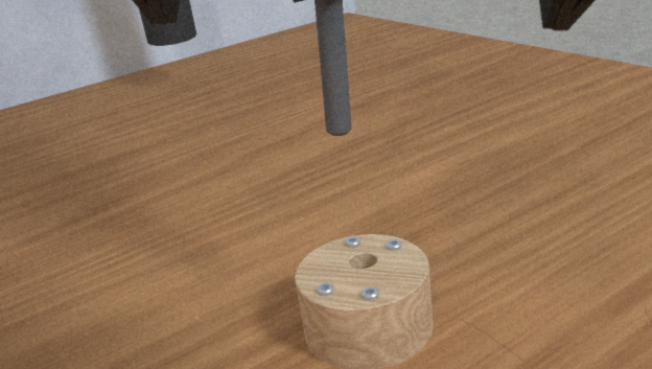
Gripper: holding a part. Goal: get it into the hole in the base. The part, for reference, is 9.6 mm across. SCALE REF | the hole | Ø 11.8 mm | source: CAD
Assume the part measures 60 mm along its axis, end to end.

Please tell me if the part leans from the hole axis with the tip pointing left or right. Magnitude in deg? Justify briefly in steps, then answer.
Tip at (339, 133)
30 mm back along its center line: (332, 52)
If it were straight, that would be at (328, 53)
The difference has a component of 3.9 px right
At about 2.83 px/mm, that's 3.9 / 2.83 = 1.4 mm
Its tail end leans asin(1.4 / 30) = 3° that way, so its tip points left
Final answer: left, 3°

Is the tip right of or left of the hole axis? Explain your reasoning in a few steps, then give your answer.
Tip at (339, 133), hole at (363, 260)
Gap along the axis ≈ 59.1 mm
Pushed straight in, it lands at (356, 266)
Its miss has a component of 7.2 px left
Scale that way ≈ 2.41 px/mm
Offset = 7.2 / 2.41 = 3.0 mm
Final answer: left

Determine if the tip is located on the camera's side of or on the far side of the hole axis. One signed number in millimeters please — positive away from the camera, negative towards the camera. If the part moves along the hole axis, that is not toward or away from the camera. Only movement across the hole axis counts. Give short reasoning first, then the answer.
Tip at (339, 133), hole at (363, 260)
Gap along the axis ≈ 59.1 mm
Pushed straight in, it lands at (356, 266)
Its miss has a component of 4.7 px towards the camera
Scale that way ≈ 1.3 px/mm
Offset = 4.7 / 1.3 = 3.6 mm
Final answer: -3.6

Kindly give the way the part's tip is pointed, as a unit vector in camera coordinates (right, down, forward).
[0.08, 0.90, 0.42]

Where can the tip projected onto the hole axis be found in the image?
(346, 128)
